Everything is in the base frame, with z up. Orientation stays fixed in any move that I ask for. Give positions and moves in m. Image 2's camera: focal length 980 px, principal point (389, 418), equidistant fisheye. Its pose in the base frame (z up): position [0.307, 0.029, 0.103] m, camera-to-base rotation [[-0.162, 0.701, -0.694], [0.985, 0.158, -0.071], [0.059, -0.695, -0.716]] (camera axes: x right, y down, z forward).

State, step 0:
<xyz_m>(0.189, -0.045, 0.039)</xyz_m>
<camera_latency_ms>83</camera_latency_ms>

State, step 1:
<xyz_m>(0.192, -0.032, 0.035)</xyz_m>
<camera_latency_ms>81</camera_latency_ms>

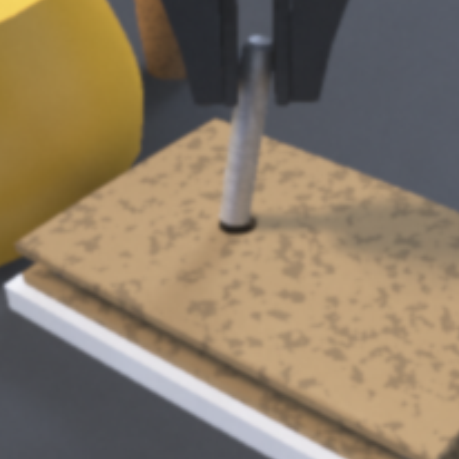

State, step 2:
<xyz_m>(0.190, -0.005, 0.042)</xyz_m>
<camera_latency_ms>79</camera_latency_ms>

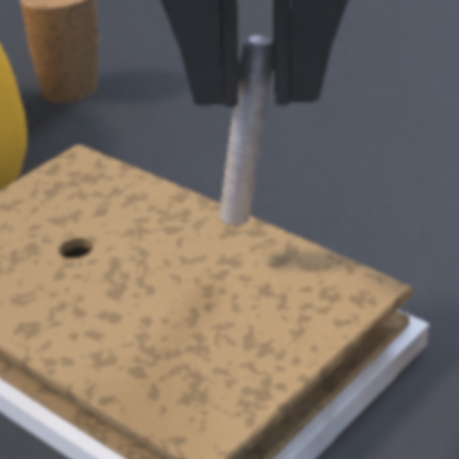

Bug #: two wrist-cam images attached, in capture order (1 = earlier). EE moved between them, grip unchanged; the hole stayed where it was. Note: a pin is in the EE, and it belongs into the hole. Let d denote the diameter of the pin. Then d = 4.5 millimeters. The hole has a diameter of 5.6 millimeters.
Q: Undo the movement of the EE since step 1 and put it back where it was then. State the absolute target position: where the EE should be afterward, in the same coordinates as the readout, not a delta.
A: (0.192, -0.032, 0.035)
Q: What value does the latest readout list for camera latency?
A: 79 ms
